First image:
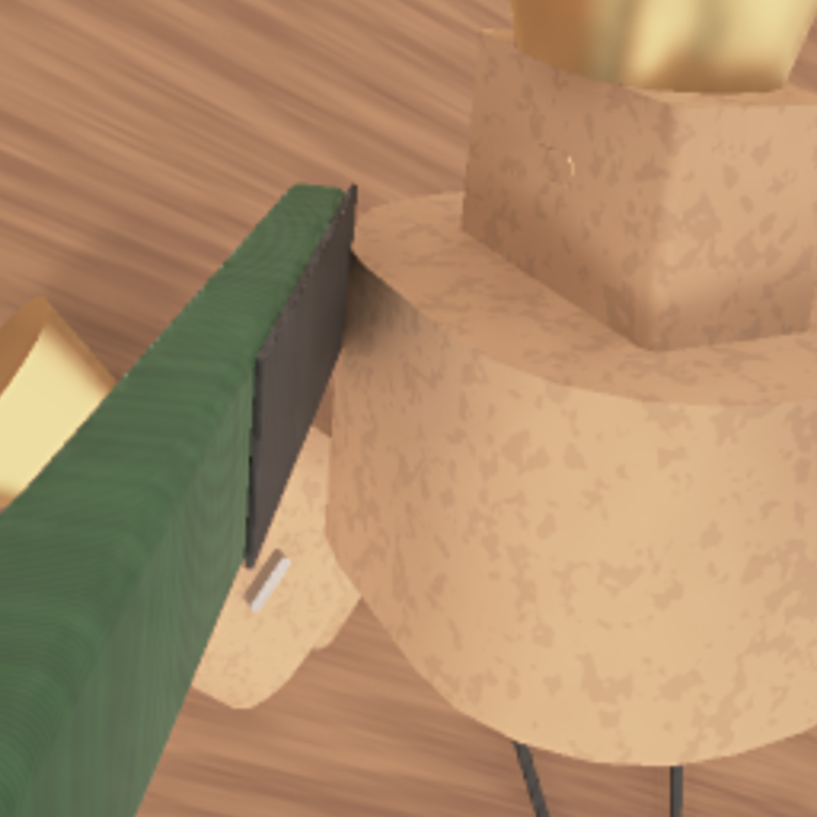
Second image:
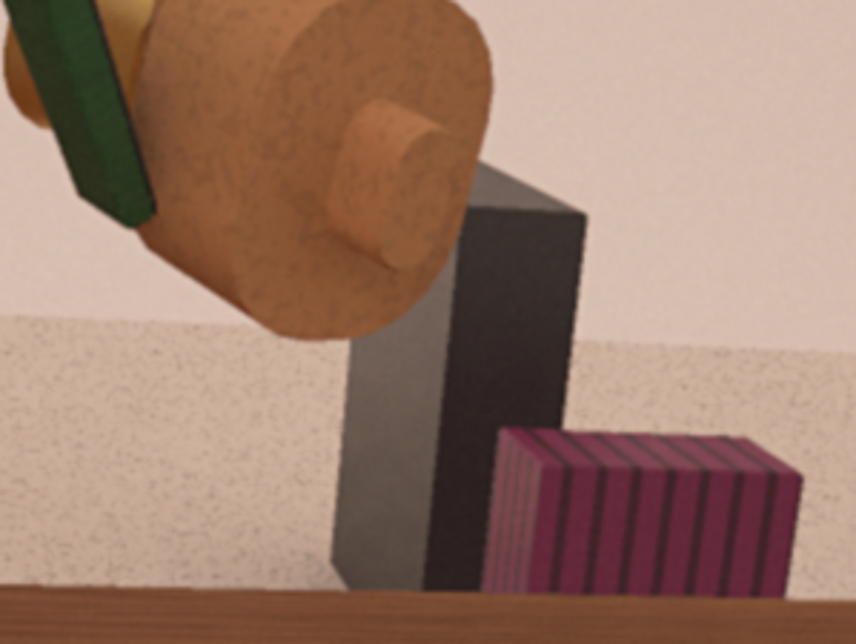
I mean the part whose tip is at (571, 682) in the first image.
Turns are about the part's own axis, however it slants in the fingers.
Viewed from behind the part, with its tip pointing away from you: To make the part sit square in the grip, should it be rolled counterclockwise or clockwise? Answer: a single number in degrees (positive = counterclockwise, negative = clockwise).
-32
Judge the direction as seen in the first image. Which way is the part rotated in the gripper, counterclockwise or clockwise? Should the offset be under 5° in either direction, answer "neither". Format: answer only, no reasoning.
Counterclockwise
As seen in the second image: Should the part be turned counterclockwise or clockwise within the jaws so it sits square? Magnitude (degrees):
32° counterclockwise
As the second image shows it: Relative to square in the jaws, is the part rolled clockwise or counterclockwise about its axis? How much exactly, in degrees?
32° clockwise
